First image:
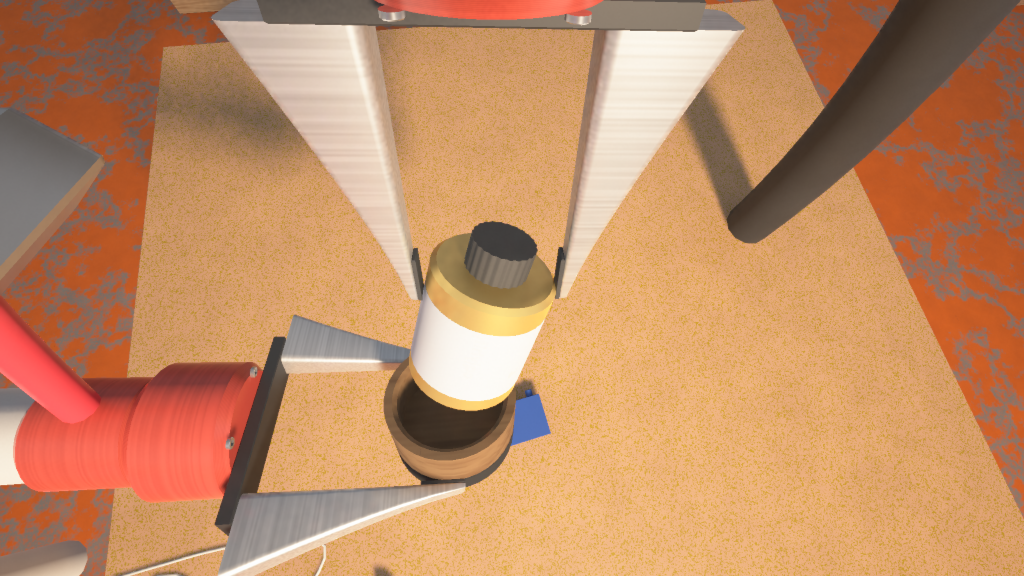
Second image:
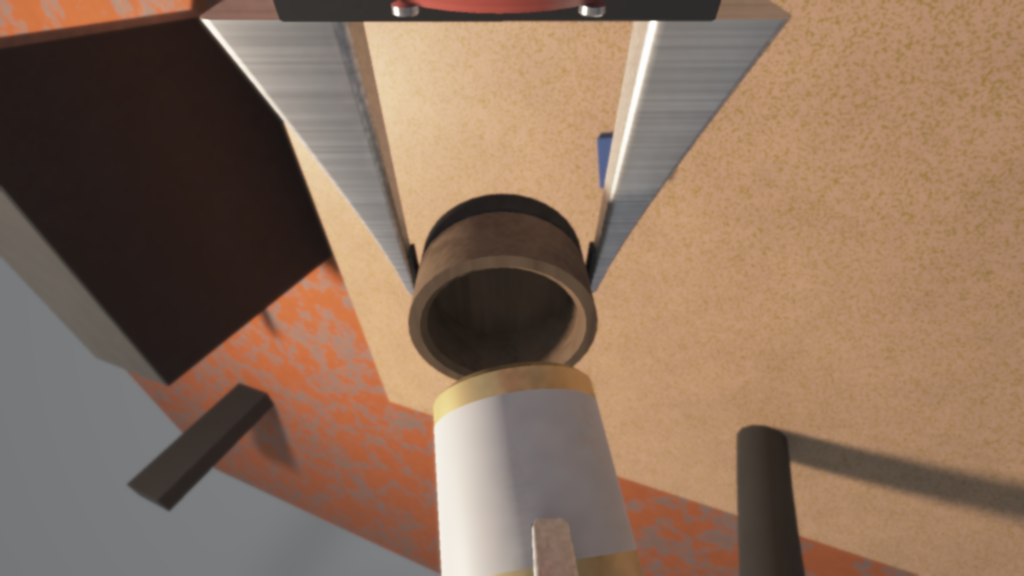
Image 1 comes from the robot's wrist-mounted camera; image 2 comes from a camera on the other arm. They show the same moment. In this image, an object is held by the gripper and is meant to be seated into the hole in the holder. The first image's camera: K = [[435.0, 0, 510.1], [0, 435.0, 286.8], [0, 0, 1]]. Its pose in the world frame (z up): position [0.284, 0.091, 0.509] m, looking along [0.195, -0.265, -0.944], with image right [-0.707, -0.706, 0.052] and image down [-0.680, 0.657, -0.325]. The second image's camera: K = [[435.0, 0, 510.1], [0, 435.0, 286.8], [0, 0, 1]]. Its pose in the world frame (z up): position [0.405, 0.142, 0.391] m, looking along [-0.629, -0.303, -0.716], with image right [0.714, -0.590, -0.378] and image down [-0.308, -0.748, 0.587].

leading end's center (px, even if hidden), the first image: [463, 366]
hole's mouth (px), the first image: [450, 394]
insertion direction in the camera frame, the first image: [-0.03, 0.67, 0.74]
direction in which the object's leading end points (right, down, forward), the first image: [-0.28, 0.75, 0.59]
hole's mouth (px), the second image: [503, 331]
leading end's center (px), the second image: [512, 393]
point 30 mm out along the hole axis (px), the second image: [504, 411]
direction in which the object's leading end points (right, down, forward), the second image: [-0.15, -0.82, 0.55]
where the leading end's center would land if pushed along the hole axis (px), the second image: [511, 345]
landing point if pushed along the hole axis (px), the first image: [465, 388]
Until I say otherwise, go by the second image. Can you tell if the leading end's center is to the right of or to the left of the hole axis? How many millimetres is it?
right, 2.5 mm
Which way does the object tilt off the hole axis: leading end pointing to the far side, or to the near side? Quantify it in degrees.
near side, 16°
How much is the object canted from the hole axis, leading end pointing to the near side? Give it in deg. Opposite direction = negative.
16
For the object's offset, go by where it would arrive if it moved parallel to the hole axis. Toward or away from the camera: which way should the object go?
Toward the camera
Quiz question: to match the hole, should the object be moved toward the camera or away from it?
Toward it
